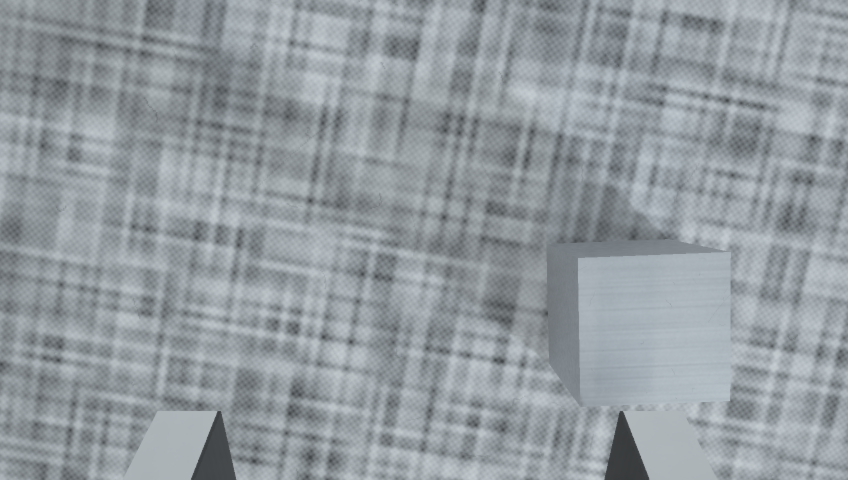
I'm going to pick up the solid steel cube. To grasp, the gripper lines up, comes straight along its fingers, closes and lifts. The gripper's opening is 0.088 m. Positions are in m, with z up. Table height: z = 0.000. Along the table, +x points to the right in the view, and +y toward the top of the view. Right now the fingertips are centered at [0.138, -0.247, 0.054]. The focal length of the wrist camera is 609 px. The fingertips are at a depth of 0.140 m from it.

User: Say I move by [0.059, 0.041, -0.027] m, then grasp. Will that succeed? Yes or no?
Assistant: Yes
